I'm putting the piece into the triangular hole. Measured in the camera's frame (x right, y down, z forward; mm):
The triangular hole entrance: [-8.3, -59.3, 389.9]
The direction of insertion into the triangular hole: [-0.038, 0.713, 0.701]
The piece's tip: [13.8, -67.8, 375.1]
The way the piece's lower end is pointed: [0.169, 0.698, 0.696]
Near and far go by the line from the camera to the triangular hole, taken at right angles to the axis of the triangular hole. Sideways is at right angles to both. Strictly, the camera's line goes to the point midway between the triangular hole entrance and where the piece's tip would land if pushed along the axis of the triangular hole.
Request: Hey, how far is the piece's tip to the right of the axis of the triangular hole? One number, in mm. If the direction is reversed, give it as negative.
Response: +21.6

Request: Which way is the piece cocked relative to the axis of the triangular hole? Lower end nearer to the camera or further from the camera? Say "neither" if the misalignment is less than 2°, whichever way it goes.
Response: neither

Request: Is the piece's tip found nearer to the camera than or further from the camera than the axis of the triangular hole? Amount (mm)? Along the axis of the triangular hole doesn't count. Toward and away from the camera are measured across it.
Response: 3.8 mm nearer

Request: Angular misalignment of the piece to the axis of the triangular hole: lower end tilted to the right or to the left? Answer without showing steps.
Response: Right
